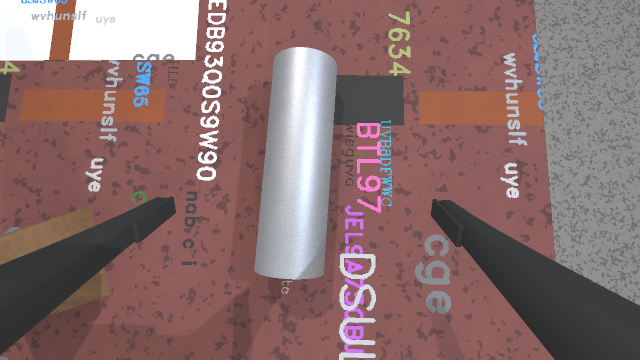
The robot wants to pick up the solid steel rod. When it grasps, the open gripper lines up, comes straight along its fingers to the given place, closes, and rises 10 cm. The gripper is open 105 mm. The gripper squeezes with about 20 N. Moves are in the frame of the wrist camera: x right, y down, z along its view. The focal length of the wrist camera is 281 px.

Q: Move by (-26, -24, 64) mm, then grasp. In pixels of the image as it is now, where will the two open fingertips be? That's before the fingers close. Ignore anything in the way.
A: (185, 157) and (349, 158)

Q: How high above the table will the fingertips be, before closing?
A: 9 mm

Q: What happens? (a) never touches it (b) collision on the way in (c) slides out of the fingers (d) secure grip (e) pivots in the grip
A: d

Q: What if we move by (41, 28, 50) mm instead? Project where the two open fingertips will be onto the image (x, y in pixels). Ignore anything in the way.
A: (288, 244) and (468, 246)

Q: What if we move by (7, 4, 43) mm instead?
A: (226, 205) and (413, 207)
